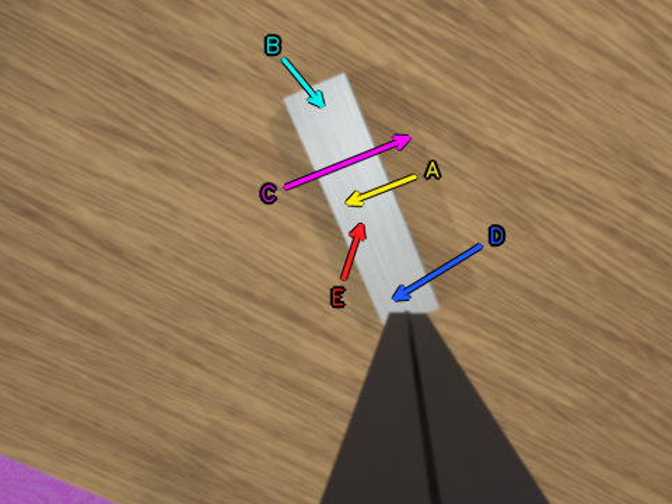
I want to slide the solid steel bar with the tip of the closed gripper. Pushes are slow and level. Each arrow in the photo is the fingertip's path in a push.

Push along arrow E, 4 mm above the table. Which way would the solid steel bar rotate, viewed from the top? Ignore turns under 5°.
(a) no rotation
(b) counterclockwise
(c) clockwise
b
